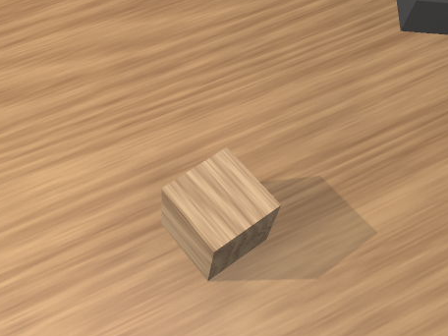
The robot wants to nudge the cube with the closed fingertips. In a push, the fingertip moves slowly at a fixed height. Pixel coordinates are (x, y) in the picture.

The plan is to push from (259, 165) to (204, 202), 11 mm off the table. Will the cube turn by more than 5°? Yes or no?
Yes
